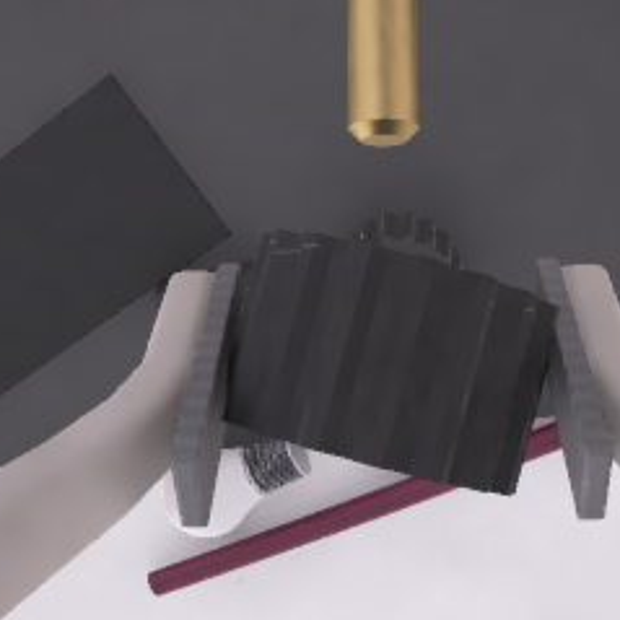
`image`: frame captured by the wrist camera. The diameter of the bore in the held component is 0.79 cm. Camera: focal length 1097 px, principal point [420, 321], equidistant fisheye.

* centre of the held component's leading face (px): [411, 275]
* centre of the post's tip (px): [383, 140]
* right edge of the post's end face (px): [407, 140]
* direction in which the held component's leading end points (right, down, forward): [0.26, -0.96, 0.08]
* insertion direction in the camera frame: [-0.02, -1.00, 0.09]
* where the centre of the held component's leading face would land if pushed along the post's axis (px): [409, 128]
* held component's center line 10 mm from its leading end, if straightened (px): [413, 376]

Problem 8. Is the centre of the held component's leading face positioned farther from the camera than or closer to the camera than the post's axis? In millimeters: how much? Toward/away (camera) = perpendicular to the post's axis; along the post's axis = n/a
4.8 mm closer

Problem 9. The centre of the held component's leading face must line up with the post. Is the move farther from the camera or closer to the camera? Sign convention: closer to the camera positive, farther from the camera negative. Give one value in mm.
-4.8

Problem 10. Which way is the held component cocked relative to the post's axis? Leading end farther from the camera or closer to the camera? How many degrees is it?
1° closer

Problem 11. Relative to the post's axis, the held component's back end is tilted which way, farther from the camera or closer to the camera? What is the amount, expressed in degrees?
1° farther

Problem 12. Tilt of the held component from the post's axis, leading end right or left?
right

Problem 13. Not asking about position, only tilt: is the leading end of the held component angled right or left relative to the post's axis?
right
